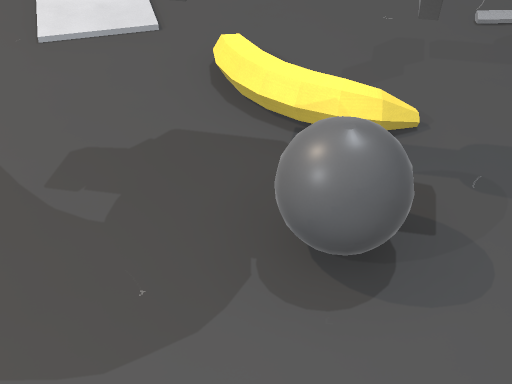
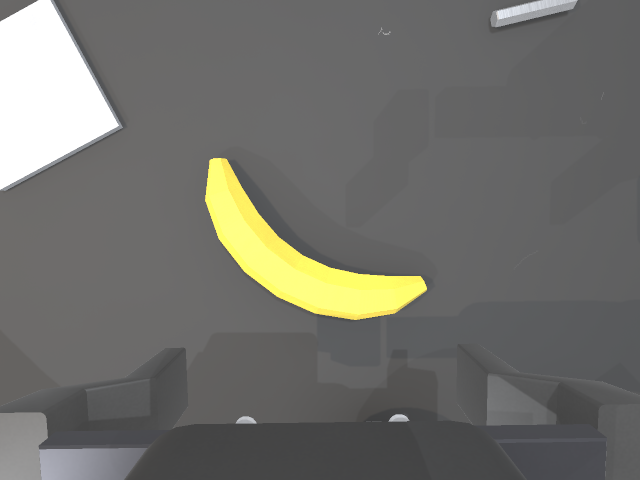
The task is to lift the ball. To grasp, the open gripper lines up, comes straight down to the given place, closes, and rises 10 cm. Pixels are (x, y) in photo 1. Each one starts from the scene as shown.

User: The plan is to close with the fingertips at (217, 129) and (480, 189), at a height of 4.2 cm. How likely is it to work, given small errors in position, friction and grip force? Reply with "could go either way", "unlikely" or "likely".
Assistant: could go either way

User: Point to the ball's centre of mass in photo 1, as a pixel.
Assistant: (343, 185)

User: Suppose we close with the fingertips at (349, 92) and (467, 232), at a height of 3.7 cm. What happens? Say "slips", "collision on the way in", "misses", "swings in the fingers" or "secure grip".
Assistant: slips
